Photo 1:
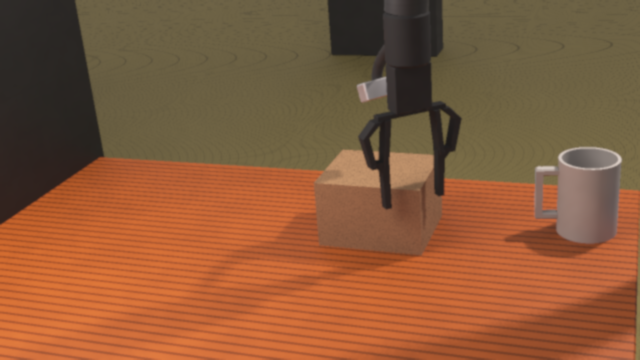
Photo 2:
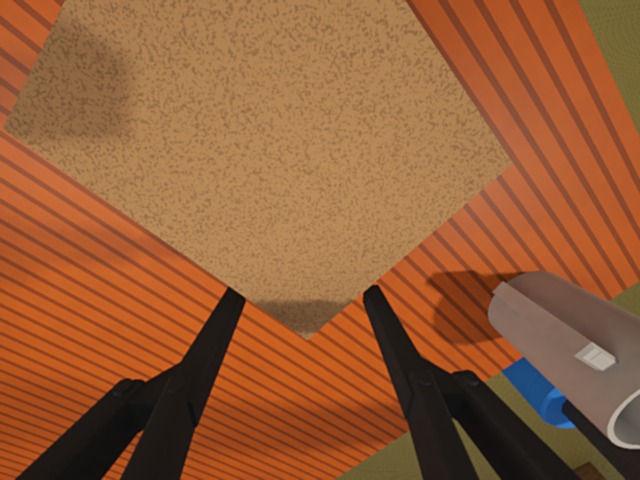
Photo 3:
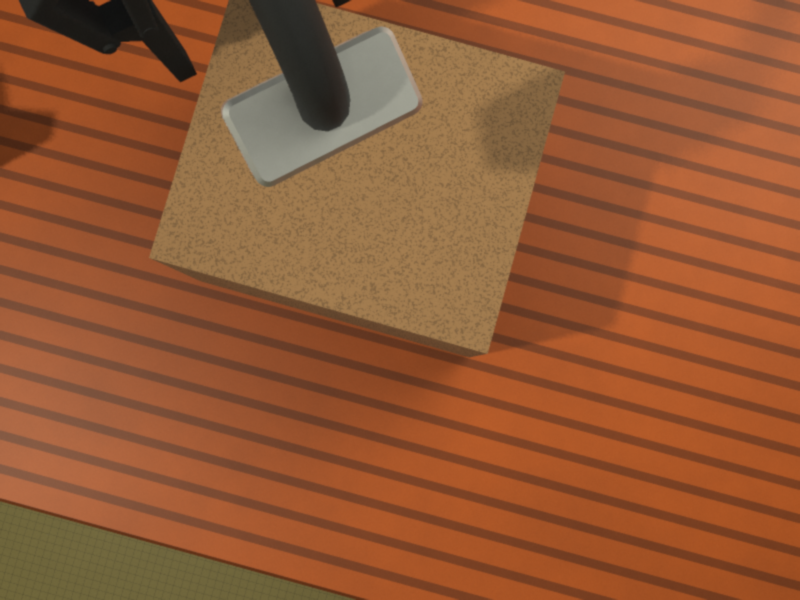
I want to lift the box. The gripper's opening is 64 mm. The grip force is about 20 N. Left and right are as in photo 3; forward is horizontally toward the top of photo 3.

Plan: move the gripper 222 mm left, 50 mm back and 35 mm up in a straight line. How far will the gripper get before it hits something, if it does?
About 16 mm
